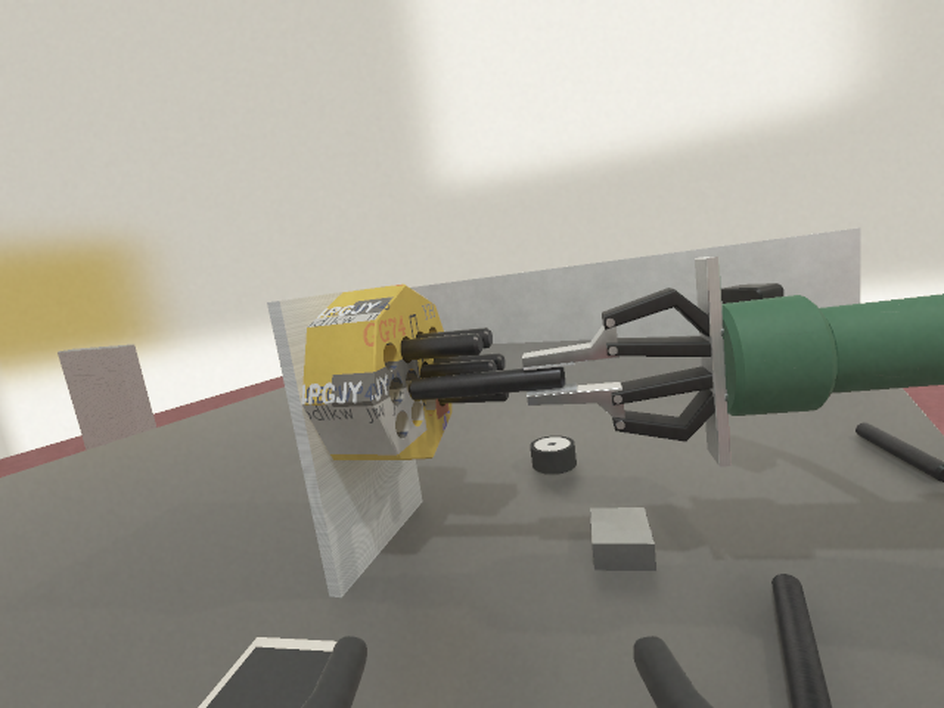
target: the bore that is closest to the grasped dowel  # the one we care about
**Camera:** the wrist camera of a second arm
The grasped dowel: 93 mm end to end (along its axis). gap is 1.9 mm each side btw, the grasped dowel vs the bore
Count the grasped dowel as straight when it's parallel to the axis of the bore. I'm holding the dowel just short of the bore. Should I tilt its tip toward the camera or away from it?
Away from the camera.
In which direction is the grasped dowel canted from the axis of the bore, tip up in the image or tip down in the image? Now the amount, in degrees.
down, 2°
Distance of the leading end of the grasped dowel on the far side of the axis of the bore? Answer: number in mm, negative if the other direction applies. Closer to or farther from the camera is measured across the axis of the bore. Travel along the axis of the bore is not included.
2.1
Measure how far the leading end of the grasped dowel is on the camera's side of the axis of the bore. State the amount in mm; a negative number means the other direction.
-2.1
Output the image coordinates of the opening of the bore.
[396, 391]
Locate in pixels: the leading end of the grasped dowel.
[411, 390]
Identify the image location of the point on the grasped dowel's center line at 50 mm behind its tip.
[491, 382]
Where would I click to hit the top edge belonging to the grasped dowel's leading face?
[410, 382]
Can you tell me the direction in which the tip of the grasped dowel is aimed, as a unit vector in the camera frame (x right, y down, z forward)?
[-0.97, 0.11, 0.23]
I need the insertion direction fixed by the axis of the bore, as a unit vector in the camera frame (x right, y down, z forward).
[-0.94, 0.07, 0.34]
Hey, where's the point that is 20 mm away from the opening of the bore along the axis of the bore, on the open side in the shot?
[426, 389]
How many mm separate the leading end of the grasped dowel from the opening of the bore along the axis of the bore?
9.1 mm
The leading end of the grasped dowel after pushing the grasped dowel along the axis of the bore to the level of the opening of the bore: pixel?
[398, 391]
